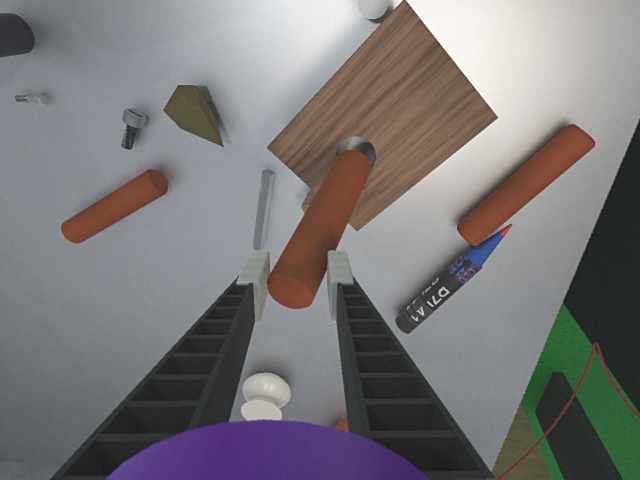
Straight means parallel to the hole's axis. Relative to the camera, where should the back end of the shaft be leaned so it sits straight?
Toward the camera
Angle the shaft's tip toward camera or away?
away
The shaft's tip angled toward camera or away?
toward
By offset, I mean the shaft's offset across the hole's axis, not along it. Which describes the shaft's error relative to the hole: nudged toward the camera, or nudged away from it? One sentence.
It's nudged away from the camera.
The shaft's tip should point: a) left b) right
a
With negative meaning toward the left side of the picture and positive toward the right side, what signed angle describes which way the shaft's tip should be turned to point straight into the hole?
-15°
